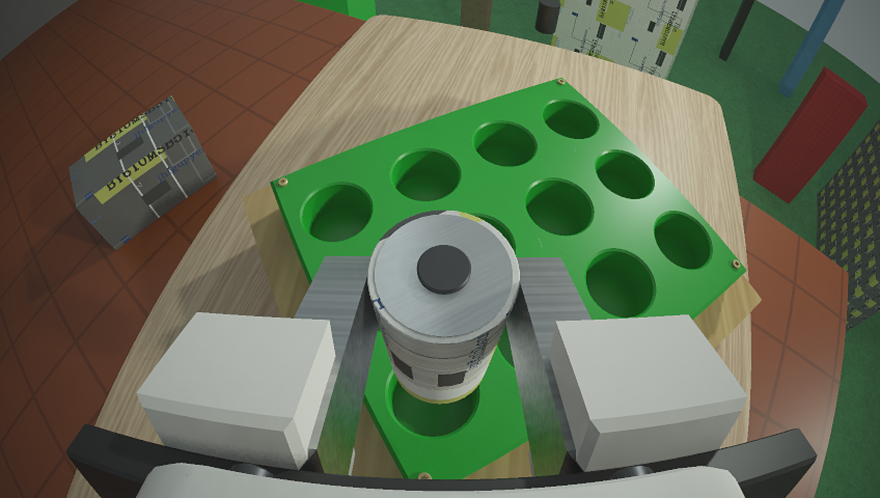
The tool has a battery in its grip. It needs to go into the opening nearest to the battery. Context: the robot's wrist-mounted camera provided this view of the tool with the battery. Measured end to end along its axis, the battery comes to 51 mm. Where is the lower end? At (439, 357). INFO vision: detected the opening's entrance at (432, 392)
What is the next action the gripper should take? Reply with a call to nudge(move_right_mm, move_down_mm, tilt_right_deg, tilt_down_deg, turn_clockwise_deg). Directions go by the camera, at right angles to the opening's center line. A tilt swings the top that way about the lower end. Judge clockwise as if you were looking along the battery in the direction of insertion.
nudge(-1.9, 5.0, 0, 0, 0)

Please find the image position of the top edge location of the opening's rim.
(432, 350)

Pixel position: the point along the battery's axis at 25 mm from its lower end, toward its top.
(441, 324)

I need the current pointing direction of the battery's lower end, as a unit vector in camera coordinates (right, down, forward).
[-0.01, 0.54, 0.84]

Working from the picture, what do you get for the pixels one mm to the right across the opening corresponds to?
3.2

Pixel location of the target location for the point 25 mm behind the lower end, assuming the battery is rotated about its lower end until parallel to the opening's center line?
(441, 324)

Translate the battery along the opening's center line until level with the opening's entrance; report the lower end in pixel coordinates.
(438, 377)

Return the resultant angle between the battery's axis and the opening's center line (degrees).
0
